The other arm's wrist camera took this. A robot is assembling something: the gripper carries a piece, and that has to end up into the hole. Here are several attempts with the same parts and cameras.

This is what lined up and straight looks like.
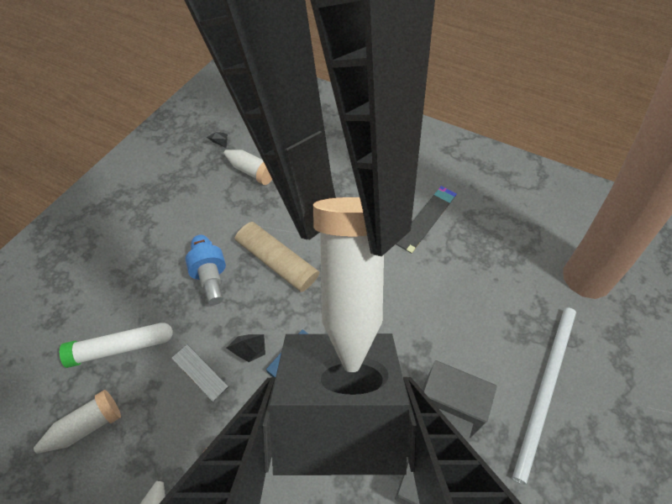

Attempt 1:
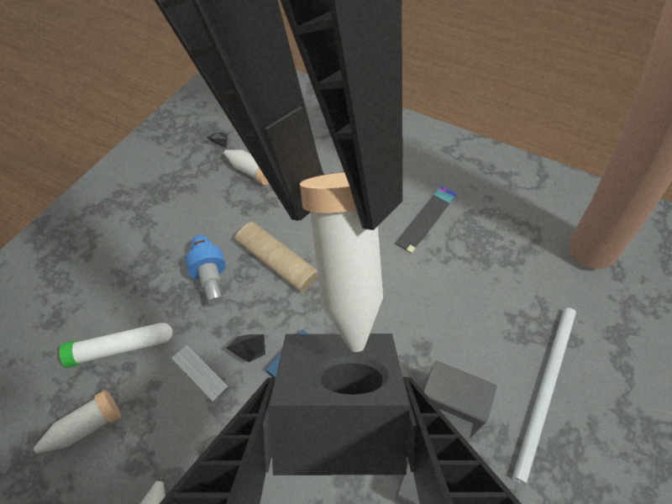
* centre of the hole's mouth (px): (351, 373)
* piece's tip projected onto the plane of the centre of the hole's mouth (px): (356, 375)

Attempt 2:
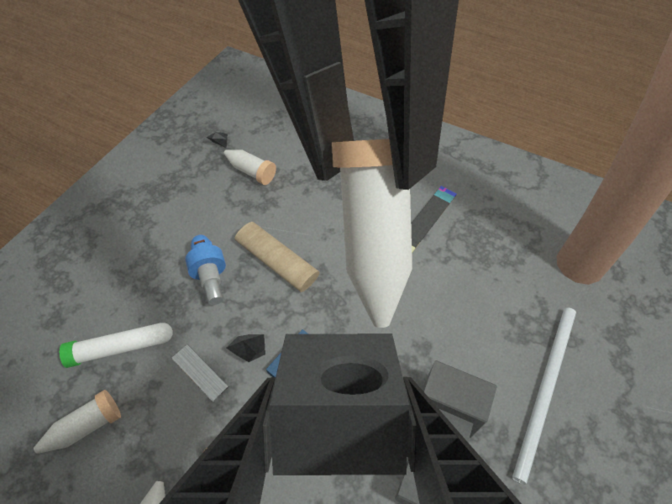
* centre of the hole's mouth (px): (351, 373)
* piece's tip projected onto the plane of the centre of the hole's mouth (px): (380, 385)

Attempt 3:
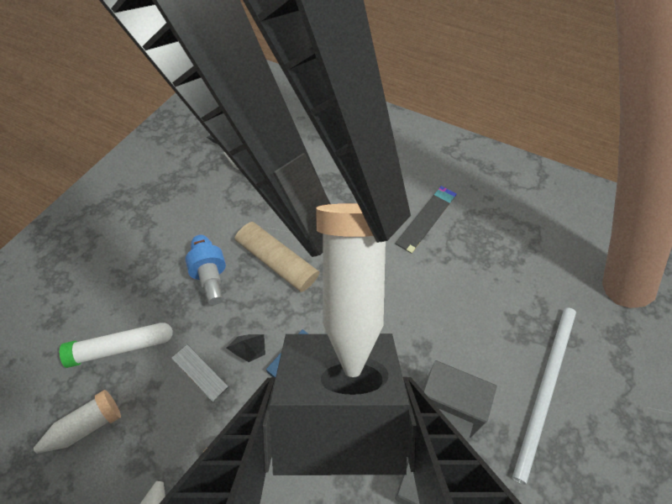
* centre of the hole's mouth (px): (351, 373)
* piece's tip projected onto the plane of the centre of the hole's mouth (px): (352, 374)

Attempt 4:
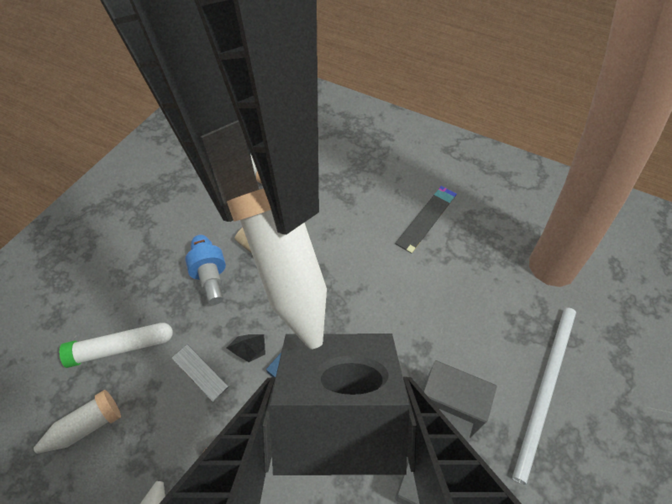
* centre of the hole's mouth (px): (351, 373)
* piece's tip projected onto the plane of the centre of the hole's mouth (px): (316, 365)

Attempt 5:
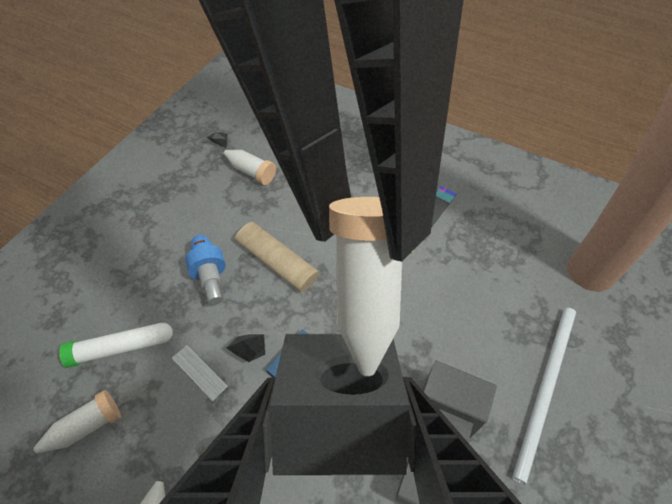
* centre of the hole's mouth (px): (351, 373)
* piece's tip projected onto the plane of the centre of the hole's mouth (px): (367, 379)
